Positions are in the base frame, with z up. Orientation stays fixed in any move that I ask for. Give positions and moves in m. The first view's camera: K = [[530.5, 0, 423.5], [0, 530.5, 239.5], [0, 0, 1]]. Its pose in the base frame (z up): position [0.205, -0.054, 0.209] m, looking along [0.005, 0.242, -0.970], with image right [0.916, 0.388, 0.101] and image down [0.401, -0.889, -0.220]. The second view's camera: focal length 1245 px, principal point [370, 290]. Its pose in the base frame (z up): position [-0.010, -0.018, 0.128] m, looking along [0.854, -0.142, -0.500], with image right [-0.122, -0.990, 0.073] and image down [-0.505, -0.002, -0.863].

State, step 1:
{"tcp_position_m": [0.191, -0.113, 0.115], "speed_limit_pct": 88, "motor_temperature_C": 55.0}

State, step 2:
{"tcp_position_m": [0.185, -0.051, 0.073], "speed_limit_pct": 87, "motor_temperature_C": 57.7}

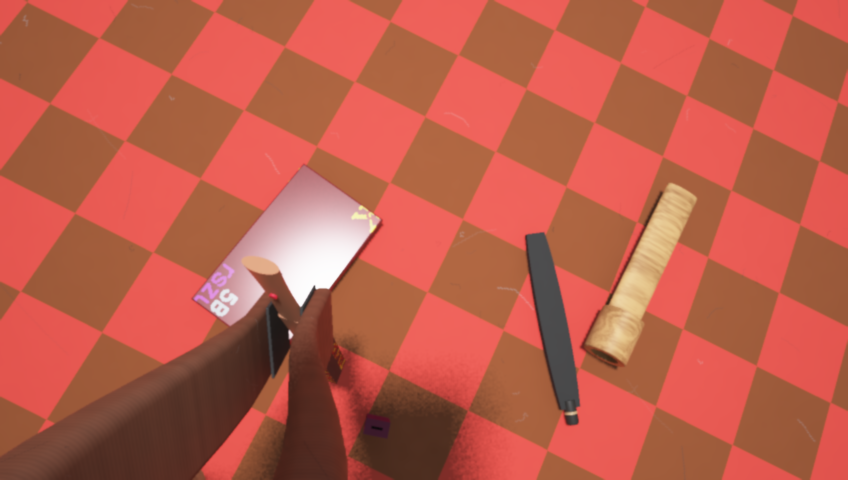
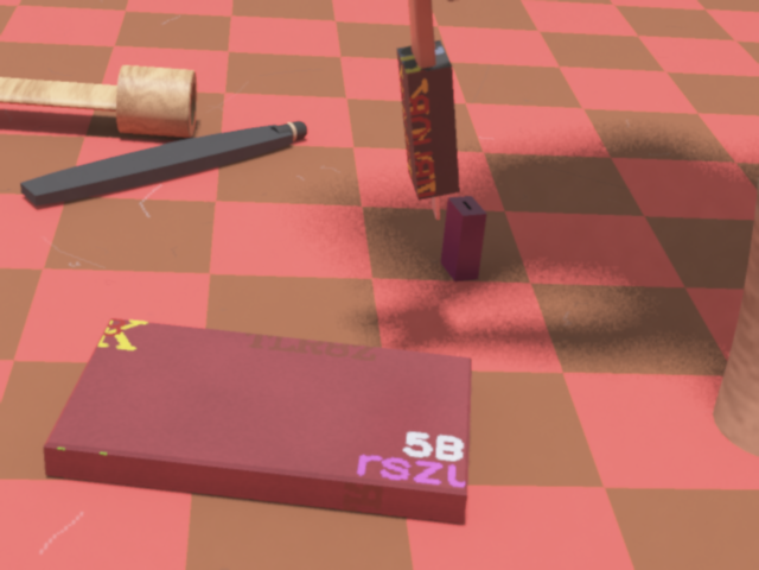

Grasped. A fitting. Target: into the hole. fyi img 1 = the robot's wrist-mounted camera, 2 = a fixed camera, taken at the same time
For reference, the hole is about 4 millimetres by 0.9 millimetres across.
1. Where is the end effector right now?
[0.185, -0.051, 0.073]

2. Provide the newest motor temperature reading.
57.7 C

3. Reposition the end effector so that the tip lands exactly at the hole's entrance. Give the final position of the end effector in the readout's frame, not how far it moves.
[0.206, -0.062, 0.064]

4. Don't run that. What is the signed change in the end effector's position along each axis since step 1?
[-0.006, 0.062, -0.042]
